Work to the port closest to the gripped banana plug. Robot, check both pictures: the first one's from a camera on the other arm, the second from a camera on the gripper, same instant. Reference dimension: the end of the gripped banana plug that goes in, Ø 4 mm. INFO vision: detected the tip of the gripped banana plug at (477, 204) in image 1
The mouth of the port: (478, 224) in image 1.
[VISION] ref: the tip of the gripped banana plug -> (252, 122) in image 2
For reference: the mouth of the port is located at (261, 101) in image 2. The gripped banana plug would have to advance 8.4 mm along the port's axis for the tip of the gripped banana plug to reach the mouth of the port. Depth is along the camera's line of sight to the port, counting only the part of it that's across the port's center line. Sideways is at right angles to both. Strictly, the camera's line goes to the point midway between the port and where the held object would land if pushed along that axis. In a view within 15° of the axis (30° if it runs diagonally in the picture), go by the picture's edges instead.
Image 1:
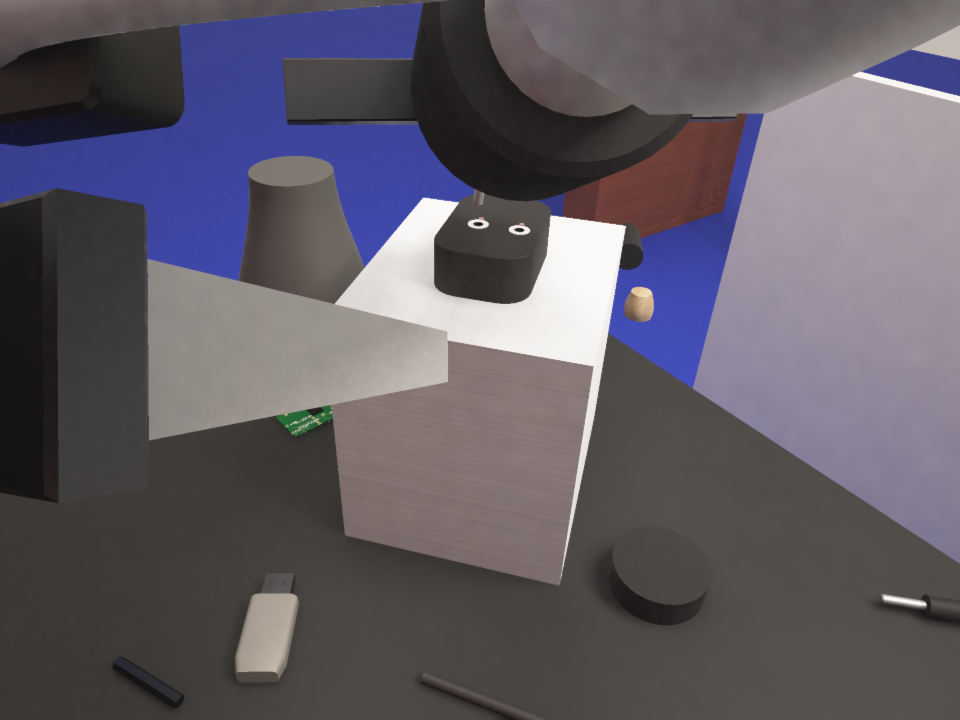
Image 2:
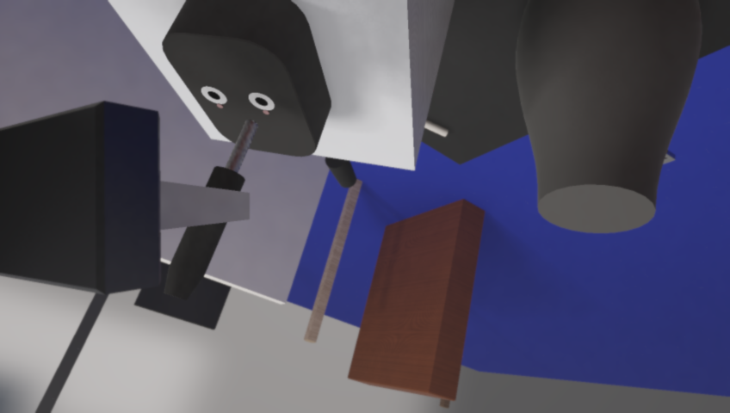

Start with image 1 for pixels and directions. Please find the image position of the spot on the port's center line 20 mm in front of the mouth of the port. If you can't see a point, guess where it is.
(480, 175)
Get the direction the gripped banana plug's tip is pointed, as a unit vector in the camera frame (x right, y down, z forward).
[-0.12, 0.85, 0.52]
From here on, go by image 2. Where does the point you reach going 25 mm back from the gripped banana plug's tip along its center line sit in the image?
(220, 195)
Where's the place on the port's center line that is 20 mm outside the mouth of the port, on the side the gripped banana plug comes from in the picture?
(238, 154)
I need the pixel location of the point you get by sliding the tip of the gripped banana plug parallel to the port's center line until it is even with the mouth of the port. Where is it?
(262, 100)
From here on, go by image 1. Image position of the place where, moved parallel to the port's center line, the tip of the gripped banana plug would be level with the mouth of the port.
(476, 224)
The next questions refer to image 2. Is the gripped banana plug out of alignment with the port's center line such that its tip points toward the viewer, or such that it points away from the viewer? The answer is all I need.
toward
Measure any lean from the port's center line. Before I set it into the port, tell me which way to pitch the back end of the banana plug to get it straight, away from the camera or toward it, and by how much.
Toward the camera by 5.8°
